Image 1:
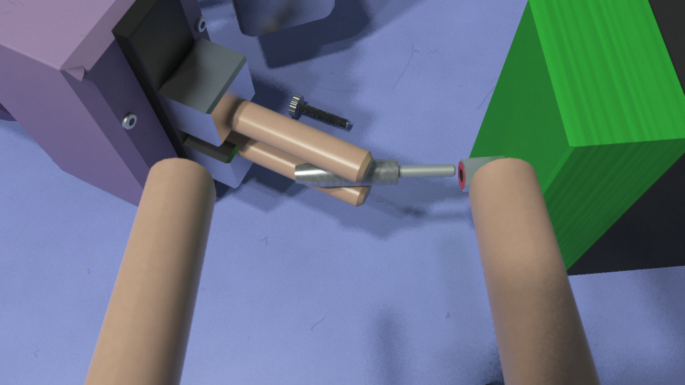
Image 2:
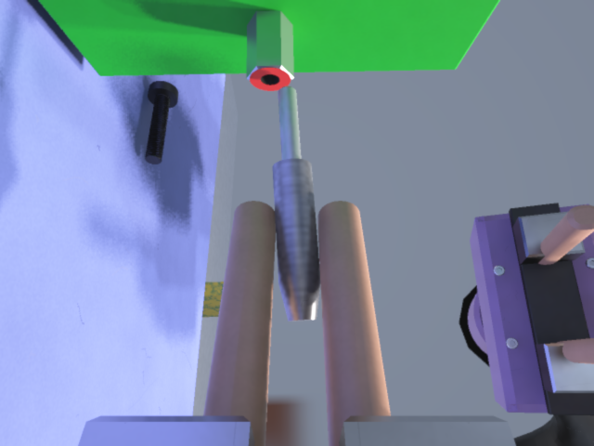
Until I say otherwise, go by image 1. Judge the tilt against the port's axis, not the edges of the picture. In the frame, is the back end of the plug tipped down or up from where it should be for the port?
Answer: up
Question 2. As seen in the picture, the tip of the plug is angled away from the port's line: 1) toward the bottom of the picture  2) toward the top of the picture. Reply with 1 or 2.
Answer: 1
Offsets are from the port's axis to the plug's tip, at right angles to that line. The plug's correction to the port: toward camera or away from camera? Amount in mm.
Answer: Away from camera, 3.1 mm.
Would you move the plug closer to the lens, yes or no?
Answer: No
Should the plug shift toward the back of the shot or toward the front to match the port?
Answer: Toward the back
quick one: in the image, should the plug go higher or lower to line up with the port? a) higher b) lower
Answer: b
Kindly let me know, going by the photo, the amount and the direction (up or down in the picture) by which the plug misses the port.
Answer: Up, 1.8 mm
